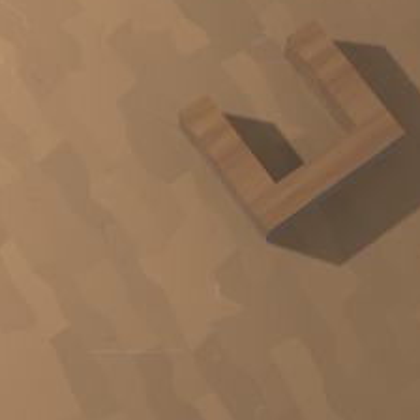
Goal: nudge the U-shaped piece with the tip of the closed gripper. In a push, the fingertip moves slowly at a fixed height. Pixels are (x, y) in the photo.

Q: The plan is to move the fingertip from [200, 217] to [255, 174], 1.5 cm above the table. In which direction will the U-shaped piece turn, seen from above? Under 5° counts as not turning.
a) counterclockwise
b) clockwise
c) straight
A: c
